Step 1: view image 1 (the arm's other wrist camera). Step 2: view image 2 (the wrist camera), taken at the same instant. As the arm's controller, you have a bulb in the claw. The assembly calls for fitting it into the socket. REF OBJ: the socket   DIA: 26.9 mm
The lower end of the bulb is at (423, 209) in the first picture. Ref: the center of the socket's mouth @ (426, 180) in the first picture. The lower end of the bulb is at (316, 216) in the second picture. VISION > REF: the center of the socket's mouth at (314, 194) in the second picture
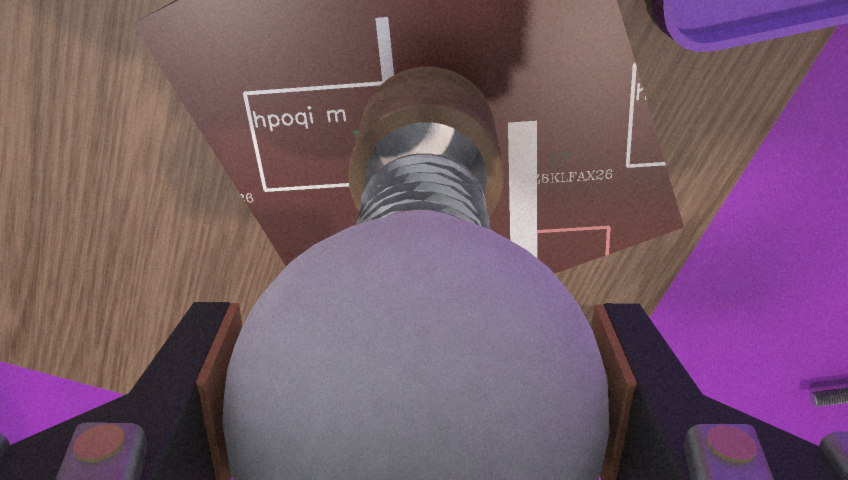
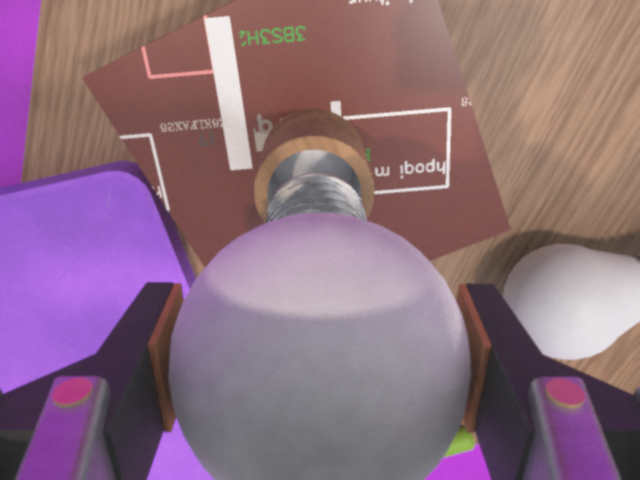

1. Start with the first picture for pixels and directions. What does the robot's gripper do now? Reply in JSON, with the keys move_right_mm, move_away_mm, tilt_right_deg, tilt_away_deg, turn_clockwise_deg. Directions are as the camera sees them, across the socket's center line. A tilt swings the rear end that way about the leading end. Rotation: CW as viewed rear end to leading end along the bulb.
{"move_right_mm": 0.3, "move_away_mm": 0.0, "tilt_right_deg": 0, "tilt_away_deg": 0, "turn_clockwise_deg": 0}
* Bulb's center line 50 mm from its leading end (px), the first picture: (417, 370)
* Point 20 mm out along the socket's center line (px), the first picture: (424, 222)
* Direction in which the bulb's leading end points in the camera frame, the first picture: [0.02, -0.49, 0.87]
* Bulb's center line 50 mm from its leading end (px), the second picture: (319, 335)
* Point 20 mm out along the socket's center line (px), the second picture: (314, 226)
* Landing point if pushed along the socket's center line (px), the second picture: (315, 194)
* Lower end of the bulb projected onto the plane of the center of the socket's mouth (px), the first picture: (424, 180)
